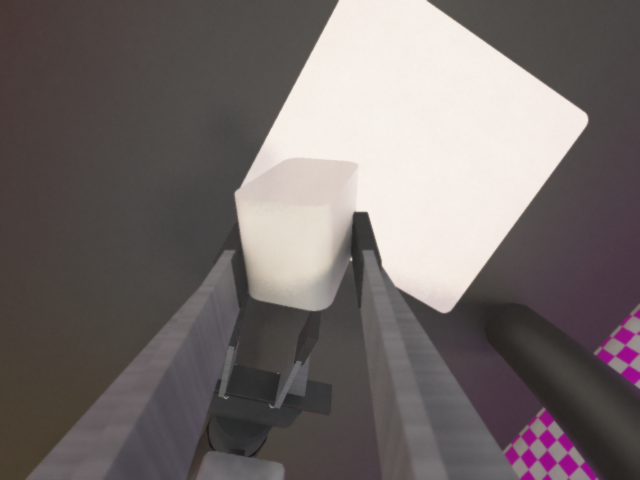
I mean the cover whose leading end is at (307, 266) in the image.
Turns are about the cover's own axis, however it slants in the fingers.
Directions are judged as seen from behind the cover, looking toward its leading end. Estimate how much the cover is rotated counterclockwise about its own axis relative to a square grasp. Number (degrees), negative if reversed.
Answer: -16
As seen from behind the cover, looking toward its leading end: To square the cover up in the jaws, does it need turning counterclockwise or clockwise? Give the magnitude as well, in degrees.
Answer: Counterclockwise, 16 deg
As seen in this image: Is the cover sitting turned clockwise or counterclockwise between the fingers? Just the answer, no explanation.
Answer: Clockwise
